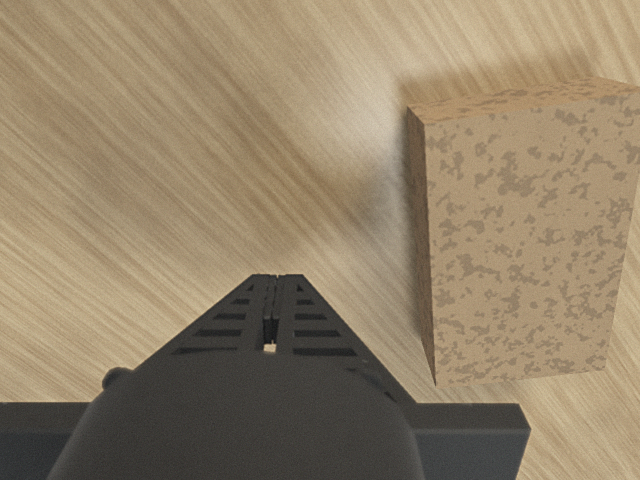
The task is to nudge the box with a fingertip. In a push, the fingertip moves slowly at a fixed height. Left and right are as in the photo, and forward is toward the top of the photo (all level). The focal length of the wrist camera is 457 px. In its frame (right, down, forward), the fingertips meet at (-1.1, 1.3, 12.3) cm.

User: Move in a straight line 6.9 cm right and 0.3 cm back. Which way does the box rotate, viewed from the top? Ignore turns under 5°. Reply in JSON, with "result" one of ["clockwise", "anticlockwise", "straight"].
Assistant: {"result": "anticlockwise"}

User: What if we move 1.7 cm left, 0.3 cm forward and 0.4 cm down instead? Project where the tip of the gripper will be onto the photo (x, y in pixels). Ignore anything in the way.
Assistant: (217, 269)

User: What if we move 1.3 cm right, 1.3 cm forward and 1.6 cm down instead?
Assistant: (325, 218)
